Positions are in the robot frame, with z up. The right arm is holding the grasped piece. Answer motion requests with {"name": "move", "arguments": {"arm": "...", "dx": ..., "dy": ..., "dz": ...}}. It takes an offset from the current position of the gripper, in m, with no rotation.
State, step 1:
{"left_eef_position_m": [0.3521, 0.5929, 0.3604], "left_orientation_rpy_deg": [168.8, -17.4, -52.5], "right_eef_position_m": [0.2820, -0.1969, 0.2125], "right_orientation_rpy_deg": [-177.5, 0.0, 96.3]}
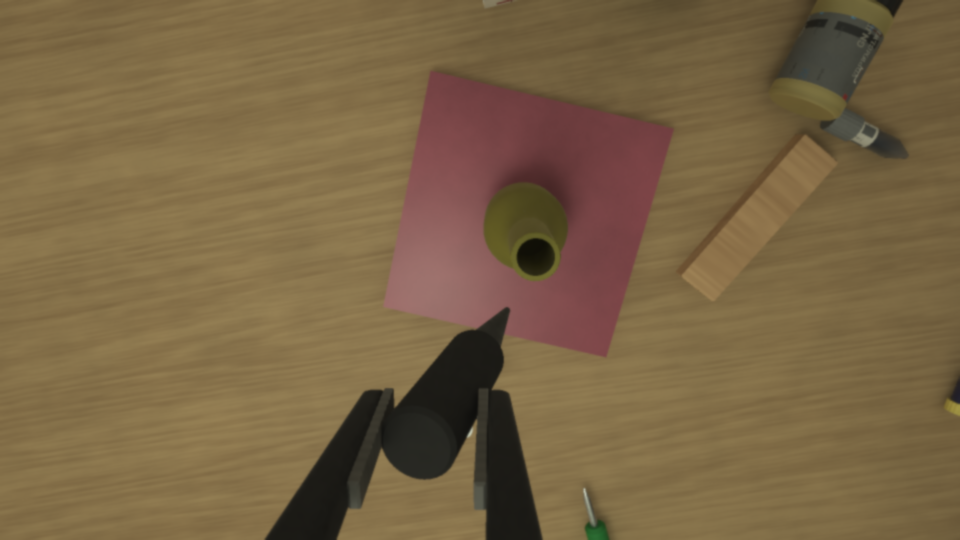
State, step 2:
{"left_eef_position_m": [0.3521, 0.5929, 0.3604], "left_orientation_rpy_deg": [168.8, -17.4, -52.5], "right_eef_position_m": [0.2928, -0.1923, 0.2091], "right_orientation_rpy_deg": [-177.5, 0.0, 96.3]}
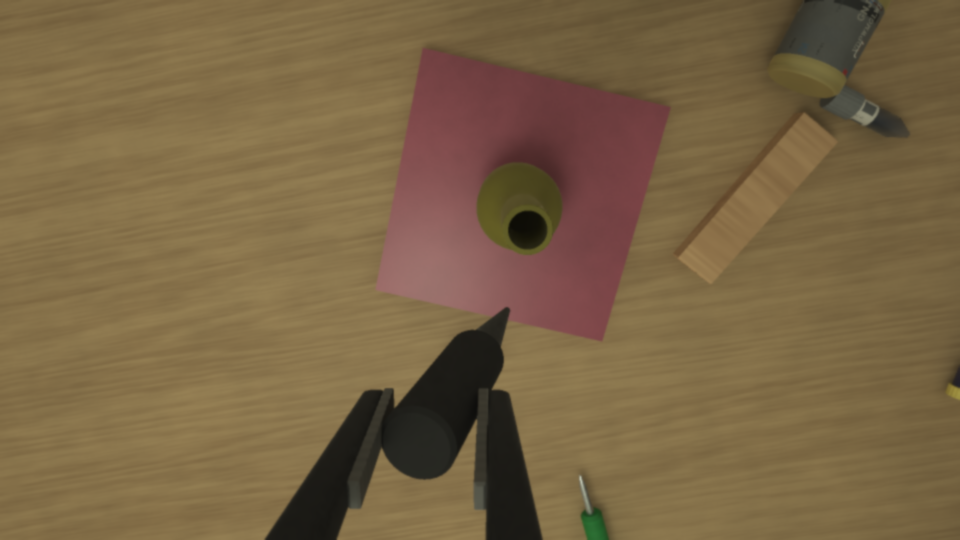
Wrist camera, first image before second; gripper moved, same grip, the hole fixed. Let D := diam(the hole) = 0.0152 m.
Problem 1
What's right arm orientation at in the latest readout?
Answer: [-177.5, 0.0, 96.3]

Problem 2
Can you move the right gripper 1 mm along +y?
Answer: {"name": "move", "arguments": {"arm": "right", "dx": 0.0000, "dy": 0.0010, "dz": 0.0000}}

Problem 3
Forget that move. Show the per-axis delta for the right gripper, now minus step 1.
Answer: [0.0108, 0.0046, -0.0034]
